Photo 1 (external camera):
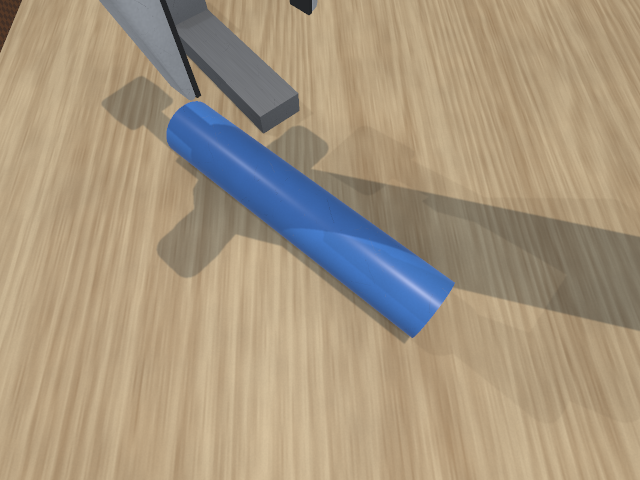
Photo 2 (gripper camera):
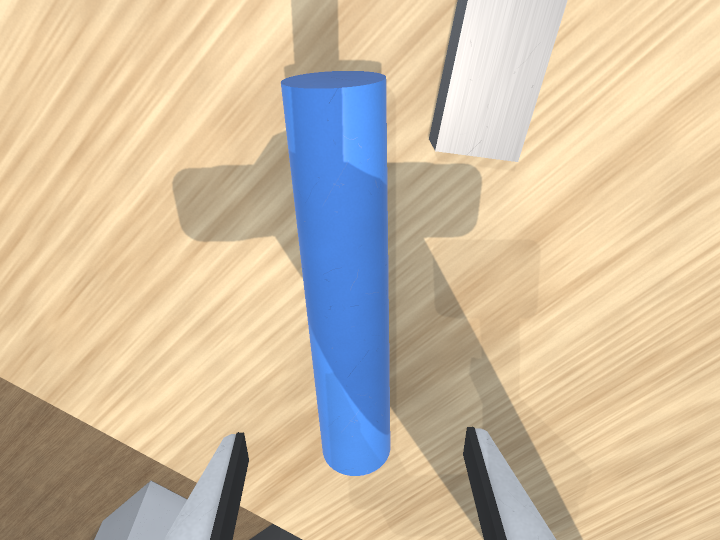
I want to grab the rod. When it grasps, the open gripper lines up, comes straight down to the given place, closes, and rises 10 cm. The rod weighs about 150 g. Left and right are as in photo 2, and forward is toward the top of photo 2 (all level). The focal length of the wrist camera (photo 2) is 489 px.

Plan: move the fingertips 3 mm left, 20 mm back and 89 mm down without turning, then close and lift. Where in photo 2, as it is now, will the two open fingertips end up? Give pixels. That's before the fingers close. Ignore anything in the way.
(283, 304) and (407, 302)

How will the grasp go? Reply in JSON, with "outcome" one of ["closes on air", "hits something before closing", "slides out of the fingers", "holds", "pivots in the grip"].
{"outcome": "holds"}
